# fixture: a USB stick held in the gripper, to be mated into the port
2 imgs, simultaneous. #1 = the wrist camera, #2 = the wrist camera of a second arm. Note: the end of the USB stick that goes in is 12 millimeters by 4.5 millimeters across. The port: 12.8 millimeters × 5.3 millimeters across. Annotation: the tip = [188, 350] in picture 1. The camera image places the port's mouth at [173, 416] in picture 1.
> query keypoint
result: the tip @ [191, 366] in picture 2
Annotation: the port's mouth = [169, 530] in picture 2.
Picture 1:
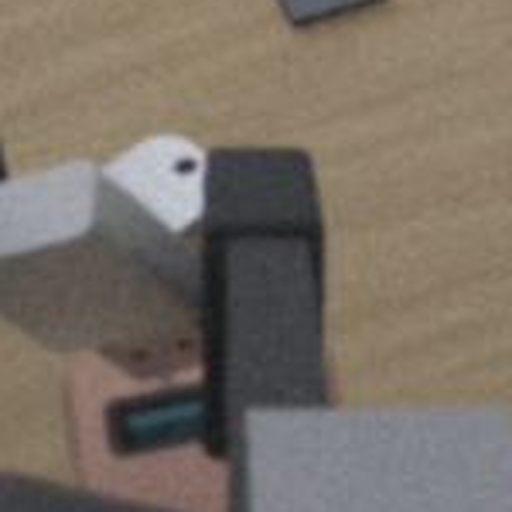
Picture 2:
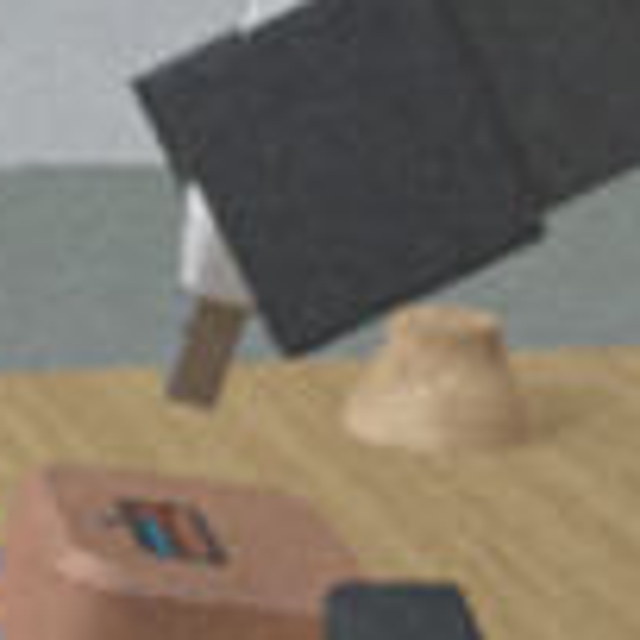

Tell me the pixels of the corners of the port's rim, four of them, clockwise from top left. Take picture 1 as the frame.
[111, 407], [227, 383], [236, 425], [118, 450]
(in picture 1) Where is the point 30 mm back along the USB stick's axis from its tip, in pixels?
[25, 225]
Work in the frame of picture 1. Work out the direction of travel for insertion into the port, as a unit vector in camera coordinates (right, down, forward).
[0.12, 0.67, 0.73]
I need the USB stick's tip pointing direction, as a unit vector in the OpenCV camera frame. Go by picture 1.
[0.47, 0.55, 0.70]
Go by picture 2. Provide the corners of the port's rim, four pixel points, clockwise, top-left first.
[124, 501], [183, 509], [217, 560], [154, 552]
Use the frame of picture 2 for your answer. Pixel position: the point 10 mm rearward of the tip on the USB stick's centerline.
[223, 269]
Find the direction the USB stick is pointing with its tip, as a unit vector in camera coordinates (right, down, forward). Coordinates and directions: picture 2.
[-0.26, 0.81, 0.53]
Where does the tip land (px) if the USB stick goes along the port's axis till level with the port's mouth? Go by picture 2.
[161, 516]
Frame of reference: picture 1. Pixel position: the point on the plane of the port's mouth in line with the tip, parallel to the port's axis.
[204, 410]
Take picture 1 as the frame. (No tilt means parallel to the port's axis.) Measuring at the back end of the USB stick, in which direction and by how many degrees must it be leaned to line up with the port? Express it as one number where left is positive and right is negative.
-22°
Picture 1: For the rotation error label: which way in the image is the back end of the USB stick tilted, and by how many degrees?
Left, 22°
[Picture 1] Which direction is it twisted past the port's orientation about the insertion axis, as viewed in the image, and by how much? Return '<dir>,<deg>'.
clockwise,10
